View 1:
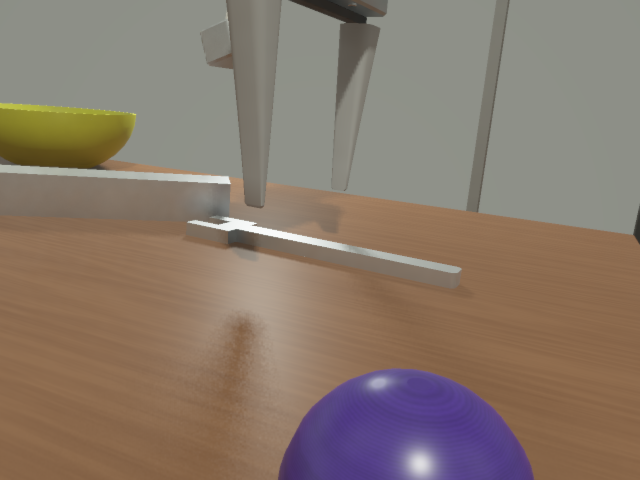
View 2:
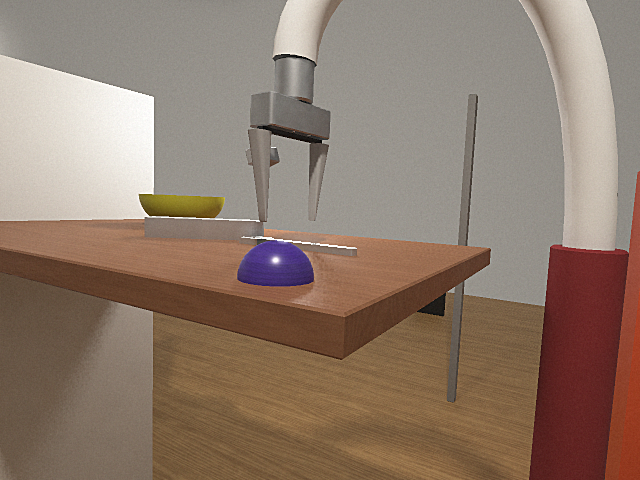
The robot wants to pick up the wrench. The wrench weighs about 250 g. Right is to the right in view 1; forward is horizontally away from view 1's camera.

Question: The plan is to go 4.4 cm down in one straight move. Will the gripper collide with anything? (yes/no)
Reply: yes
